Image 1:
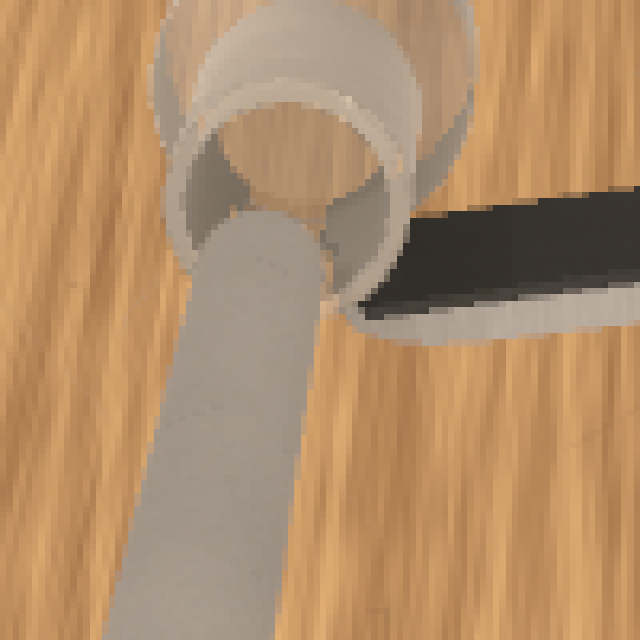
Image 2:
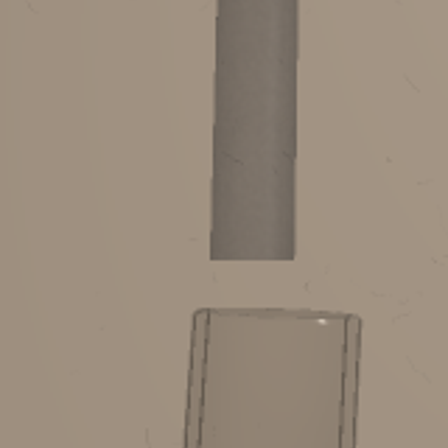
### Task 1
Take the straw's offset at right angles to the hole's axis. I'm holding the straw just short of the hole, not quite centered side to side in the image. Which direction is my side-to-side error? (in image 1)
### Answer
Leftward.
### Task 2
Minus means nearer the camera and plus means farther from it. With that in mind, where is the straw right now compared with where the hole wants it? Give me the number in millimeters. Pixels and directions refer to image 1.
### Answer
+4 mm
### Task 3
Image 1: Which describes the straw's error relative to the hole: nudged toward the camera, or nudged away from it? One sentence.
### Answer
It's nudged away from the camera.
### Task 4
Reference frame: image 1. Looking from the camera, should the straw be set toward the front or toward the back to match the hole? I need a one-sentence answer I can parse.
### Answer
It should be set toward the front.
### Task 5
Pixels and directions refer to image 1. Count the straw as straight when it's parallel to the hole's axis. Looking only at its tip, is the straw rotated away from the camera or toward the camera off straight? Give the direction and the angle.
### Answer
Toward the camera, 3°
